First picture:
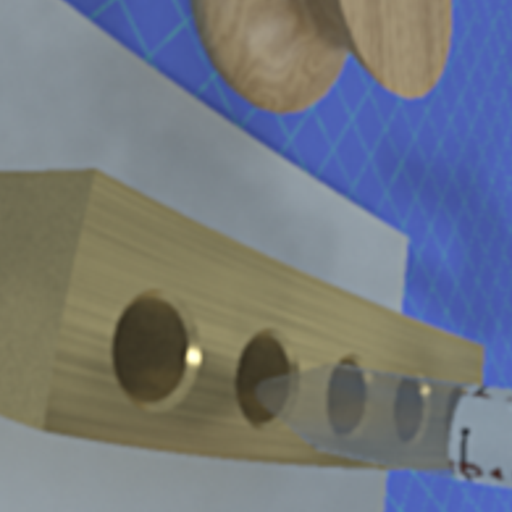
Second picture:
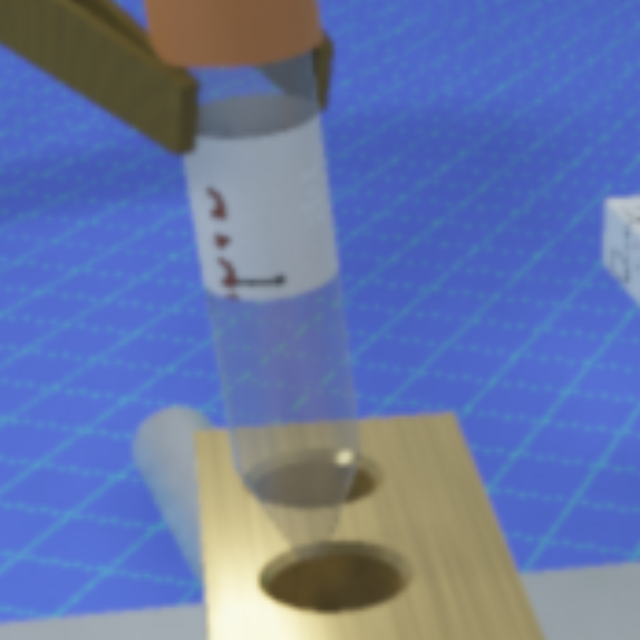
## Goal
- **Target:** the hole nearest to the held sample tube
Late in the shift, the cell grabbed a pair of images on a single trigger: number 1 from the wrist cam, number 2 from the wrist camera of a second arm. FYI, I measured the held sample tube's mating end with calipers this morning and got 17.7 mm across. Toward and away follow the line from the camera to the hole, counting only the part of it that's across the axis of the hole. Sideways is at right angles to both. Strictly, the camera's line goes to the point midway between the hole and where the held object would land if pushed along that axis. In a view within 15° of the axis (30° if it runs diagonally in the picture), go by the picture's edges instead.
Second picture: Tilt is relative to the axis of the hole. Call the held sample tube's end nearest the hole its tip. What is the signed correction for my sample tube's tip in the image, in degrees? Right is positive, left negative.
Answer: -5°
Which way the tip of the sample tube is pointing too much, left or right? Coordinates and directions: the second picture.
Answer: It points too much to the right.
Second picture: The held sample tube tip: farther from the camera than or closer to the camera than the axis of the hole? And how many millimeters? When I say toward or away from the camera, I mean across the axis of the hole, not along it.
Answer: Farther, 4.2 mm
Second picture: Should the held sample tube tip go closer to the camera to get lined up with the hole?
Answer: Yes
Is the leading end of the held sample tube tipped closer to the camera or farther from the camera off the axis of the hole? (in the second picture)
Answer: Farther
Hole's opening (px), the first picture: [269, 379]
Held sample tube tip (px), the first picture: [262, 391]
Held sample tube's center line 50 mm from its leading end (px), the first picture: [499, 437]
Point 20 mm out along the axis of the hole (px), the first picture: [351, 388]
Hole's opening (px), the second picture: [335, 575]
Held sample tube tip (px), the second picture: [312, 551]
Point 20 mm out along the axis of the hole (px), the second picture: [331, 449]
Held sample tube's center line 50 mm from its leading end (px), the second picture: [265, 233]
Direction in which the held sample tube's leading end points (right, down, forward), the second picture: [0.02, 0.89, 0.46]
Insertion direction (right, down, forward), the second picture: [-0.05, 0.92, 0.38]
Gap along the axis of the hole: 1.9 mm
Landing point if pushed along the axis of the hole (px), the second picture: [312, 563]
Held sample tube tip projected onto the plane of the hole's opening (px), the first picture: [254, 390]
